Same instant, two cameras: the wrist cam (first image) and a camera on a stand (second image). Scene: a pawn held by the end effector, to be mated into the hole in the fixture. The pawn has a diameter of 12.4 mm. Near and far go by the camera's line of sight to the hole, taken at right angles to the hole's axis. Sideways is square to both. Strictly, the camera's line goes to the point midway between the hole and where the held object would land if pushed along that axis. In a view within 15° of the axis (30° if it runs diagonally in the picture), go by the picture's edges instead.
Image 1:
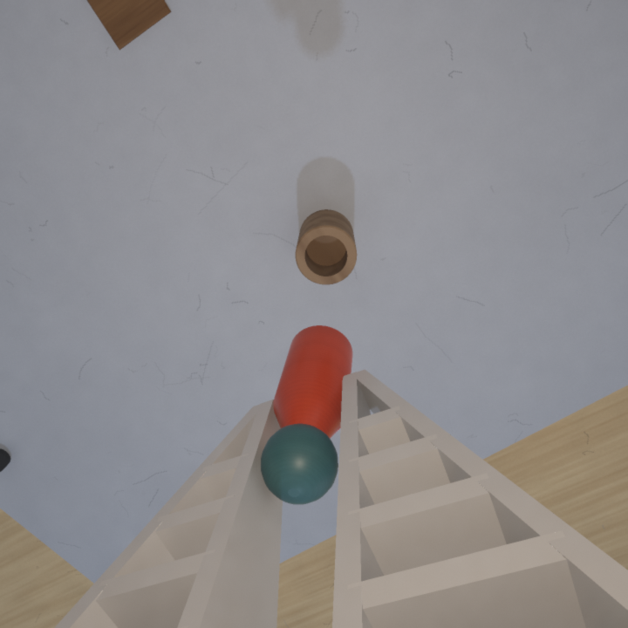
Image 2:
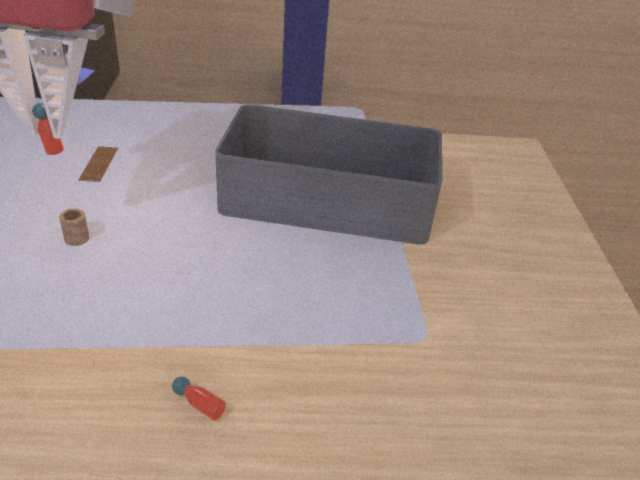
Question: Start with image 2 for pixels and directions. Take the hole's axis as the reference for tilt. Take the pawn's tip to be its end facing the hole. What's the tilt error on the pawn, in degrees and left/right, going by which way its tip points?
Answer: 5.9° right
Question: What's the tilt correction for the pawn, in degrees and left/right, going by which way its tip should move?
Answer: 5.9° left
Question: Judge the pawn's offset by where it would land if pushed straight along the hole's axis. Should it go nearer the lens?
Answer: No
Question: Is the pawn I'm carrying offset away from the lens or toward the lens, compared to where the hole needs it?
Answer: It's offset toward the lens.
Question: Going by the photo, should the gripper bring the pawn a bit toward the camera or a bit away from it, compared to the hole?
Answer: A bit away from the camera, 0.8 mm.
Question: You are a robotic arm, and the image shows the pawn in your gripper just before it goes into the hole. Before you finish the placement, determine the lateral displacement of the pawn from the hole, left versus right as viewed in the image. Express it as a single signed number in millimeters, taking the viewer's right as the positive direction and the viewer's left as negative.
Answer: -2.1 mm
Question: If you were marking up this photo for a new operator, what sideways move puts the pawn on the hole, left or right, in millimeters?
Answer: Right, 2.1 mm
